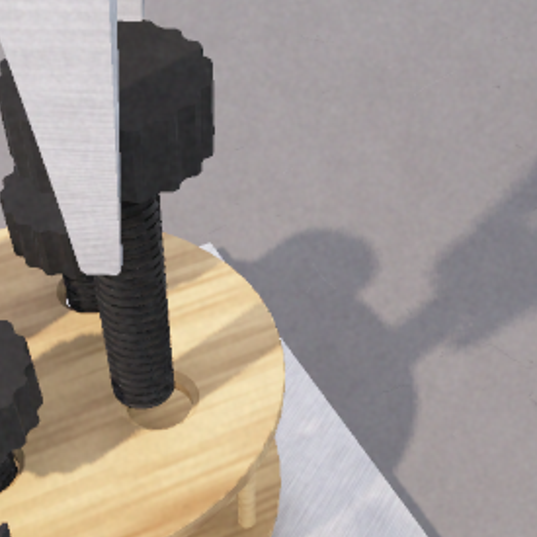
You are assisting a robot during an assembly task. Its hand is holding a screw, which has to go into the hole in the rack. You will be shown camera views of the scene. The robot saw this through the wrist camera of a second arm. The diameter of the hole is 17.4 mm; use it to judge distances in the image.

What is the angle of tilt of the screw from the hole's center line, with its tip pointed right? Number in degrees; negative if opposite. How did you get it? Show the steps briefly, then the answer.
Tip at [143, 387]
50 mm back along its center line: [123, 221]
If it were straight, that would be at [118, 222]
The difference has a component of 4.3 px right
At about 4.9 px/mm, that's 4.3 / 4.9 = 0.9 mm
Its upper end leans asin(0.9 / 50) = 1° that way, so its tip points left
So: -1
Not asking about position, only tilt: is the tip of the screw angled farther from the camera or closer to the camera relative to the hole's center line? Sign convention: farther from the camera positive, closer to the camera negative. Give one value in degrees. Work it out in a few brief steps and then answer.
If it were straight, the screw would be seen about 43° from end-on
It's seen about 43° from end-on
Its upper end leans 43 - 43 = 0°
So: 0
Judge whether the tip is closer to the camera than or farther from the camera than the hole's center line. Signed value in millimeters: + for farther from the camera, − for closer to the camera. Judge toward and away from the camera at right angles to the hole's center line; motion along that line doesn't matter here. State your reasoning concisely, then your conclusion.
Tip at [143, 387], hole at [158, 398]
Gap along the axis ≈ 8.3 mm
Pushed straight in, it lands at [146, 408]
Its miss has a component of 8.2 px closer to the camera
Scale that way ≈ 2.91 px/mm
Offset = 8.2 / 2.91 = 2.8 mm
So: -2.8
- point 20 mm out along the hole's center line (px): [151, 344]
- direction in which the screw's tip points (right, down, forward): [0.01, 0.58, 0.81]
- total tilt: 1°
